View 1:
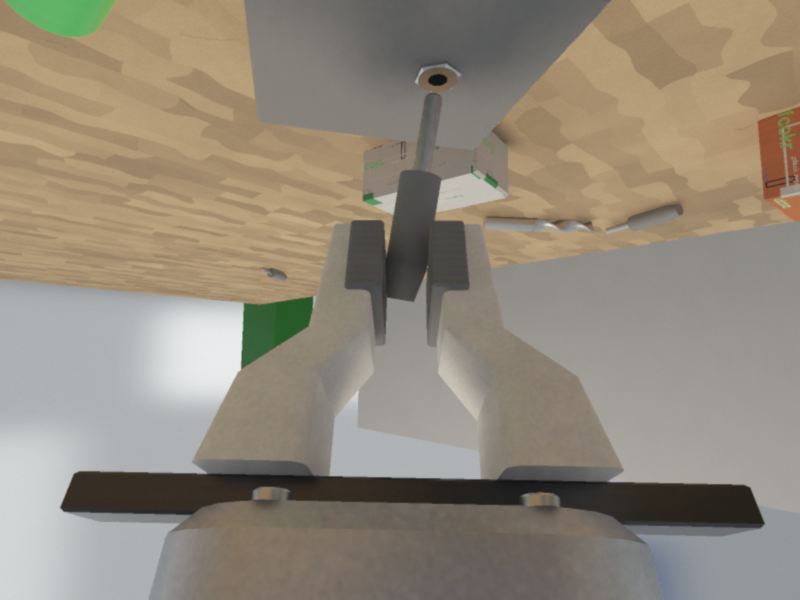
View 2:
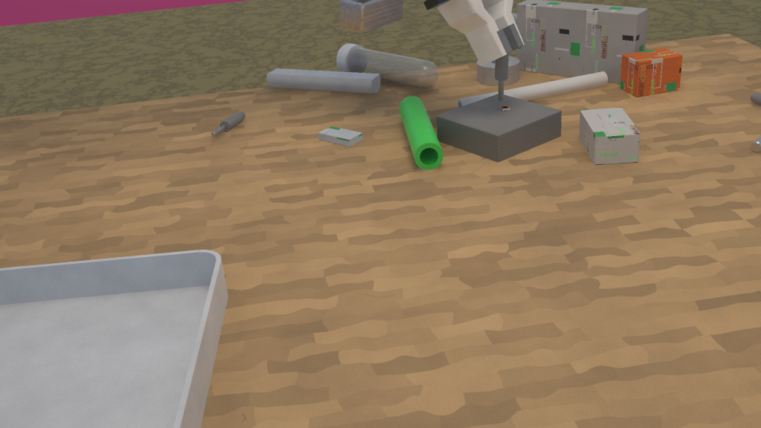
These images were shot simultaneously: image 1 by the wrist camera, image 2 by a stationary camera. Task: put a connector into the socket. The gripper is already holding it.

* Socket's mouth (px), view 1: x=437, y=80
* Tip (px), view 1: x=434, y=95
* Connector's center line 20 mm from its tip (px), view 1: x=419, y=185
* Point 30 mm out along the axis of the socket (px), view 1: x=437, y=207
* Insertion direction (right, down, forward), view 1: [0.01, -0.99, 0.11]
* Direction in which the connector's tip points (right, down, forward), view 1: [0.16, -0.99, -0.02]
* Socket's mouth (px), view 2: x=504, y=107
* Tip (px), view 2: x=500, y=99
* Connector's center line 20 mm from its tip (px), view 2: x=501, y=75
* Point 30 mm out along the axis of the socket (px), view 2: x=504, y=67
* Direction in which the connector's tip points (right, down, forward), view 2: [0.06, 0.79, 0.61]
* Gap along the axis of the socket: 5.5 mm
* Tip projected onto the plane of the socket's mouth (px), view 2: x=500, y=107
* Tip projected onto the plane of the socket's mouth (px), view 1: x=434, y=72
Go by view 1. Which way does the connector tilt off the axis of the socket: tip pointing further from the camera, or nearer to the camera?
Nearer
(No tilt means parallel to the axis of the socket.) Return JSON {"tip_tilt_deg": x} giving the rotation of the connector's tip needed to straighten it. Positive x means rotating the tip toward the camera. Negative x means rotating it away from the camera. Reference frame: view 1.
{"tip_tilt_deg": -7}
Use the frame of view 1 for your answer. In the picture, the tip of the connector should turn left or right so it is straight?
left
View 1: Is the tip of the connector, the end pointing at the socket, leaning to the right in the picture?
Yes
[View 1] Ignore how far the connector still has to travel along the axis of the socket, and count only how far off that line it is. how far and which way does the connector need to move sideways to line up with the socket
0.8 mm right
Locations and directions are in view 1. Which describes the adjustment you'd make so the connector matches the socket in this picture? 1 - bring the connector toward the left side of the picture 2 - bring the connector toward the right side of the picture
2
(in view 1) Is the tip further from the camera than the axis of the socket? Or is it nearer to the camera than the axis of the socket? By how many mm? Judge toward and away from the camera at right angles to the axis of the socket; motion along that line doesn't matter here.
2.8 mm nearer
